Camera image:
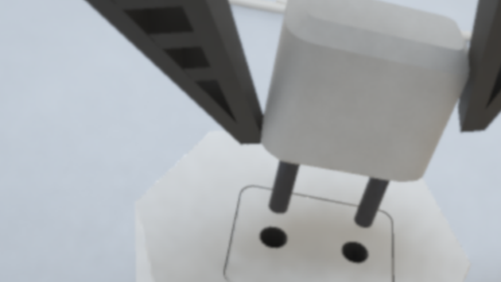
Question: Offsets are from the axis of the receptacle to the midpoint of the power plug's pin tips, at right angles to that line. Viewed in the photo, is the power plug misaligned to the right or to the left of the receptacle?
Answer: Left
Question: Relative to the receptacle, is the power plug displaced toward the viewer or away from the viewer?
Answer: Away from the viewer
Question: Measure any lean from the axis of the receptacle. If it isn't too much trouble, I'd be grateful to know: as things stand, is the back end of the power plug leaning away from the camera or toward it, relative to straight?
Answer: Away
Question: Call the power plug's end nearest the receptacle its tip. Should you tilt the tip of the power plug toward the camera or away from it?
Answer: away
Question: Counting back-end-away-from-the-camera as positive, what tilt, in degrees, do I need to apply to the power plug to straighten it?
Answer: -3 degrees
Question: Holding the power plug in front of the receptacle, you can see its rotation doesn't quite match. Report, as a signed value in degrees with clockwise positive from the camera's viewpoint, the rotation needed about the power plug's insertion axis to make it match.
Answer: +3 degrees
